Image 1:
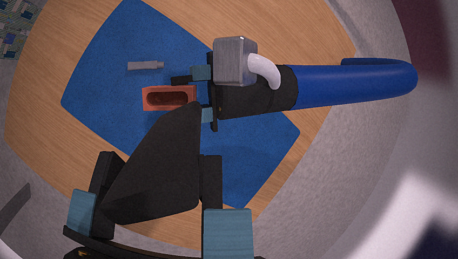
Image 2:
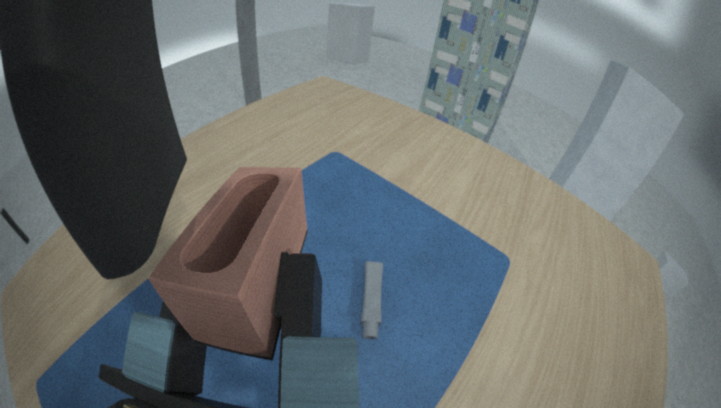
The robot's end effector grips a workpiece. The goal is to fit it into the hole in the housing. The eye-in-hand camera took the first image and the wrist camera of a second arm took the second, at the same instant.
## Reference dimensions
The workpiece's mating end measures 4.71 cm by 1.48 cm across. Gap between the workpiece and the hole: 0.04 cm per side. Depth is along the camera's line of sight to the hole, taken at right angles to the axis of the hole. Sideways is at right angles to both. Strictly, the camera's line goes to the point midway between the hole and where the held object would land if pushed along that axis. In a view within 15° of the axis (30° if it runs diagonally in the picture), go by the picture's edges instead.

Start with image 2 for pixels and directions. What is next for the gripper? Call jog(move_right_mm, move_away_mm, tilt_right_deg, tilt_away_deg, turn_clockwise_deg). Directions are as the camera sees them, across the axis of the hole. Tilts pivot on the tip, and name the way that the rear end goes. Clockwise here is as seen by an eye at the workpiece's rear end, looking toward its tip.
jog(22.2, 3.4, 5, 1, 23)
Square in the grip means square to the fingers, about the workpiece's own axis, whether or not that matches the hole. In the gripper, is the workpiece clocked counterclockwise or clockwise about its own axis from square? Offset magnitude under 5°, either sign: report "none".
counterclockwise
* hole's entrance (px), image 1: (166, 99)
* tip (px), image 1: (179, 115)
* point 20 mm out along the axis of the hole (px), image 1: (160, 102)
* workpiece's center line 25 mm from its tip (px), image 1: (175, 123)
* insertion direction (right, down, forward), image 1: [-0.06, -0.33, 0.94]
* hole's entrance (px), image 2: (236, 210)
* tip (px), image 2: (148, 201)
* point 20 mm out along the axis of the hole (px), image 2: (221, 143)
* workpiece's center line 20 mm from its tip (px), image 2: (115, 123)
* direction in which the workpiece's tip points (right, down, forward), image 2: [0.02, 0.80, 0.61]
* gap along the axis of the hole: 13.3 mm
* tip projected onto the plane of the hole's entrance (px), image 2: (167, 244)
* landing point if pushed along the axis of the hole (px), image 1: (182, 111)
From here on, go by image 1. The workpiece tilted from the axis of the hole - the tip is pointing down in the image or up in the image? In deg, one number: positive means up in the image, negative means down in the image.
3
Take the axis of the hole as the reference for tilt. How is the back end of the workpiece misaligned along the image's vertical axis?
Tilted down
